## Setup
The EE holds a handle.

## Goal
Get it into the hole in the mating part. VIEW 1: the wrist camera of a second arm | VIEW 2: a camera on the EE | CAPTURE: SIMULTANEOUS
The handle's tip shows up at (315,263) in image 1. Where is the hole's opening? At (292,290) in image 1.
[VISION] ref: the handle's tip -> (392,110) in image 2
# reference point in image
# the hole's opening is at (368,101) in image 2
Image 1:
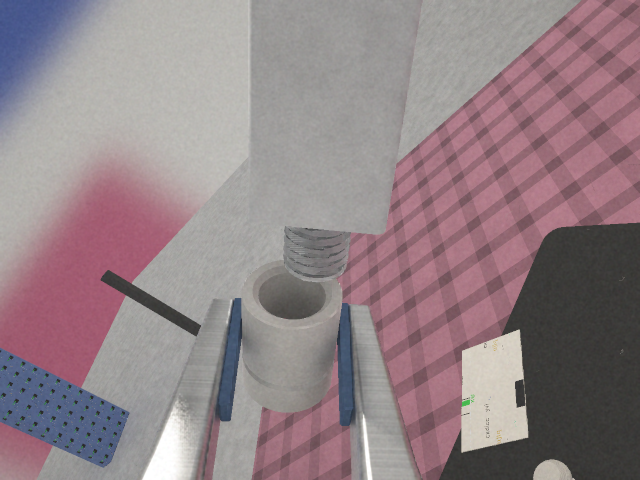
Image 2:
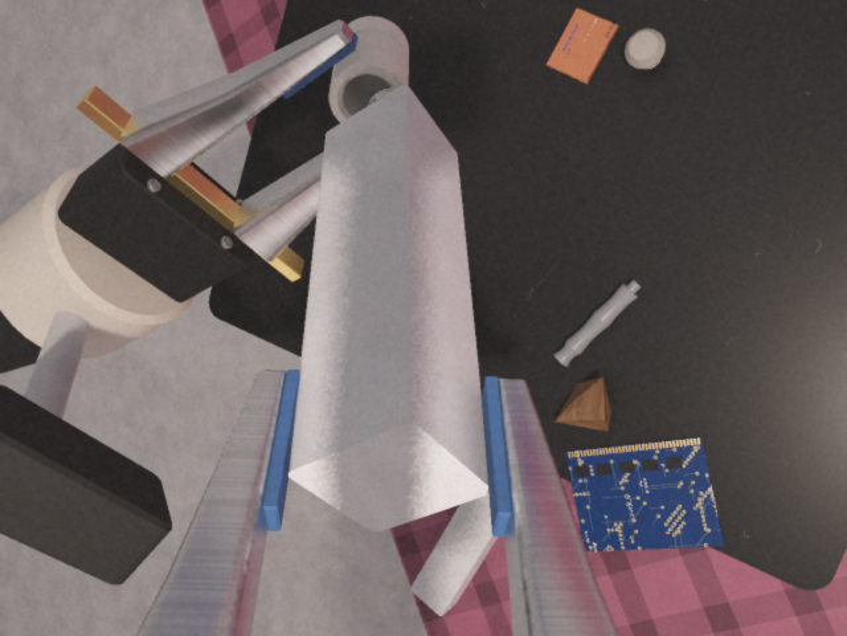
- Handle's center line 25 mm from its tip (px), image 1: (322,172)
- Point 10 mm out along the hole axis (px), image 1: (294,258)
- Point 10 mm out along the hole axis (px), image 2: (366,119)
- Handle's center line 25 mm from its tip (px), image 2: (392,156)
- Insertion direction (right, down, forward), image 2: [0.00, -0.74, 0.68]
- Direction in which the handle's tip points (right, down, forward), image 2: [-0.03, -0.72, 0.70]
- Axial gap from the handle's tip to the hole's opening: 4.3 mm
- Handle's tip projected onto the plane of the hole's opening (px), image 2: (392,103)
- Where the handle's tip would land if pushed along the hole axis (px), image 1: (313,276)
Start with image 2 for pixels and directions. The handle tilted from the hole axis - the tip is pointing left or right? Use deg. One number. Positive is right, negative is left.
-1
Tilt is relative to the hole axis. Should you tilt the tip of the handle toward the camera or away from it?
toward
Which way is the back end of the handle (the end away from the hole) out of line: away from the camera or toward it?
Toward it
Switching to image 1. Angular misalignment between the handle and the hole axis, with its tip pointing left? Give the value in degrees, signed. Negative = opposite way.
0
